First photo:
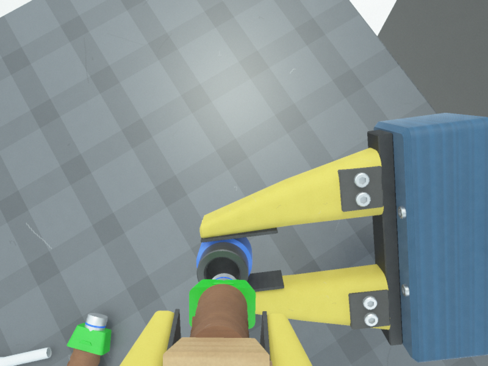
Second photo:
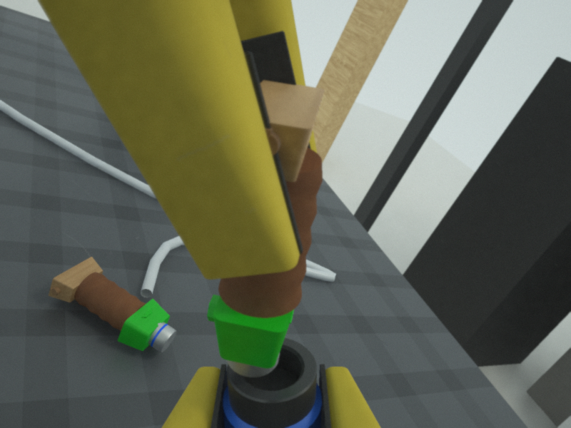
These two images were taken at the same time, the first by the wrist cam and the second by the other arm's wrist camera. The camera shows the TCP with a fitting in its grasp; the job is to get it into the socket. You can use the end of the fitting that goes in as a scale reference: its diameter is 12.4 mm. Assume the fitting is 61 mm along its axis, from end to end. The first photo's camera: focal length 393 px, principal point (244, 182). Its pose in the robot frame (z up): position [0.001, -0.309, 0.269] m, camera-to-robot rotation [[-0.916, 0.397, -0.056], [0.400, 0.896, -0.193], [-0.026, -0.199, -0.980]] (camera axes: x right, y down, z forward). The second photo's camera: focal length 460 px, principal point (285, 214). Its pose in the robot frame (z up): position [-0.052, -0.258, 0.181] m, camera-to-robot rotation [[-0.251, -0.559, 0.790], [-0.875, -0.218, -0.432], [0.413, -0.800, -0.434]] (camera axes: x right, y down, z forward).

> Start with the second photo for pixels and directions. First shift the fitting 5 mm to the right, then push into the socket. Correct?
Not yet. Tilt the fitting's rear end 7 degrees to the left and 3 degrees away from the viewer, pivoting on its tip. Then make that move, and slide it straight in.
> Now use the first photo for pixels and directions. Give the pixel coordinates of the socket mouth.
(222, 274)
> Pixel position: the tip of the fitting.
(224, 287)
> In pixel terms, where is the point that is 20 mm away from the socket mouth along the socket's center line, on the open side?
(218, 299)
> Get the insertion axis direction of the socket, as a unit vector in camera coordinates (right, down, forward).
[0.02, -0.22, 0.97]
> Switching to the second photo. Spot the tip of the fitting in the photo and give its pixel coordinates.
(252, 357)
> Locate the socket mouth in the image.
(272, 365)
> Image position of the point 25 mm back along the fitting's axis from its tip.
(262, 270)
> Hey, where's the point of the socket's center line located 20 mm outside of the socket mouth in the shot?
(271, 296)
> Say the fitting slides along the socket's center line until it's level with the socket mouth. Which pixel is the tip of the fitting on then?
(252, 366)
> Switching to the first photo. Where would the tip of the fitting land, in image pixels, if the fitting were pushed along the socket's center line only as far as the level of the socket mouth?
(224, 284)
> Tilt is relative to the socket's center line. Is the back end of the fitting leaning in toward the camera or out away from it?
toward
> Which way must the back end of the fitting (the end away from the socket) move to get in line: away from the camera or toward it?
Away from the camera
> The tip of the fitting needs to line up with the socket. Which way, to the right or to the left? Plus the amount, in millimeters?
2 mm left
